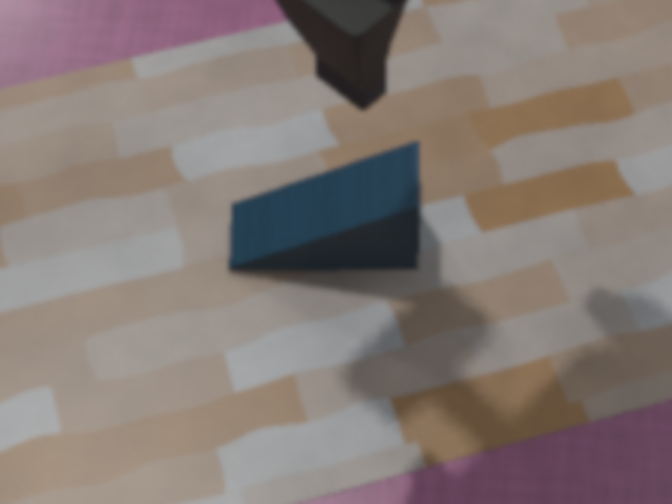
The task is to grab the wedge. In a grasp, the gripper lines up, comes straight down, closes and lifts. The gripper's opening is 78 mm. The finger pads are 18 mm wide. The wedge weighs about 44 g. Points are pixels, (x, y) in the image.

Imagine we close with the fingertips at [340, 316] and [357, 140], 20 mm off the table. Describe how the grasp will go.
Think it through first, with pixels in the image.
Way in: clear.
The fingers overlap it by 15 mm from their tips.
Width at the pads: 28 mm
Once gripped, the pads press on it head-on.
Weight: about 44 g
Center of mass: [350, 217], 1 mm horizontally from the middle of where it's gripped
The pads can hold that.
Answer: It's held firmly, and lifts cleanly.
